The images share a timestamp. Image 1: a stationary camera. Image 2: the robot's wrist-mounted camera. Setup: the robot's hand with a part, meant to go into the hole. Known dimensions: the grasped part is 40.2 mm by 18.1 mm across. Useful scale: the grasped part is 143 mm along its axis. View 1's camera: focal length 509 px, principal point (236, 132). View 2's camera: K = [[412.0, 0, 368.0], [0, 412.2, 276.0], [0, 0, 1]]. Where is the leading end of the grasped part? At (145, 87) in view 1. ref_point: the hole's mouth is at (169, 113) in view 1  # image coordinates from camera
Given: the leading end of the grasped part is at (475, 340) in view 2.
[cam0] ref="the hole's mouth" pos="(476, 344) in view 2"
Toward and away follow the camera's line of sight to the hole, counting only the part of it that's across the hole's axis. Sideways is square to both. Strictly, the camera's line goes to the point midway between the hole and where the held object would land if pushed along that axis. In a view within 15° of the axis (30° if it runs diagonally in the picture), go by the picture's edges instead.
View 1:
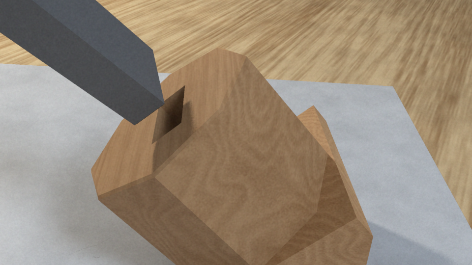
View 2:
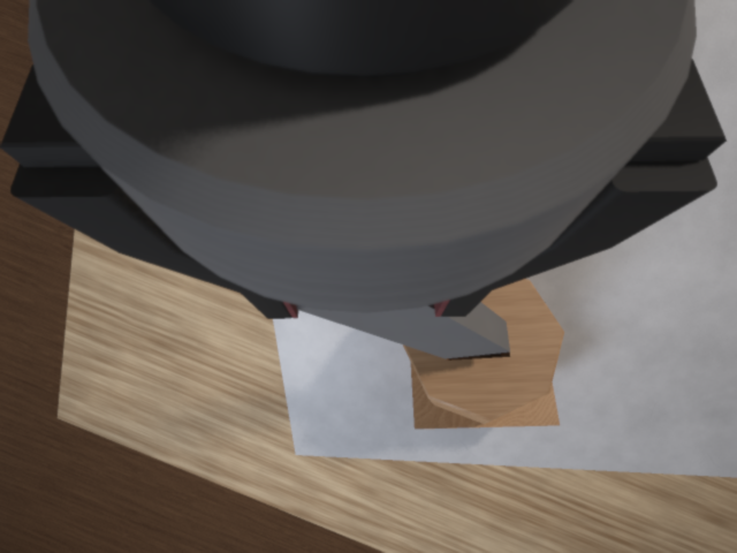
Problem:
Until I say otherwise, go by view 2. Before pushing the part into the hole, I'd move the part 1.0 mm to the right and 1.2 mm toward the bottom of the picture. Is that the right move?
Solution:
Not yet. That move goes the wrong way. Tilt the part's rear end 20° to the right, pivoting on its tip. Move the part 1.0 mm to the right and 1.2 mm toward the top of the picture. Then guide it straight in.
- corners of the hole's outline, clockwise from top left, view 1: (159, 104), (185, 85), (181, 122), (151, 144)
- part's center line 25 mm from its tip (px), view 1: (107, 57)
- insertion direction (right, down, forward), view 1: [0.62, 0.67, 0.42]
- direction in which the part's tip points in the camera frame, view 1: [0.55, 0.47, 0.69]
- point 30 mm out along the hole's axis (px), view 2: (477, 334)
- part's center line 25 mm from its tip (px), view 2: (461, 333)
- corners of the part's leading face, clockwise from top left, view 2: (445, 332), (505, 324), (508, 350), (447, 356)
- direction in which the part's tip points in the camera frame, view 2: [0.52, 0.28, 0.80]
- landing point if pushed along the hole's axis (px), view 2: (474, 346)
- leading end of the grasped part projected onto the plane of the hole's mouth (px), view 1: (170, 112)
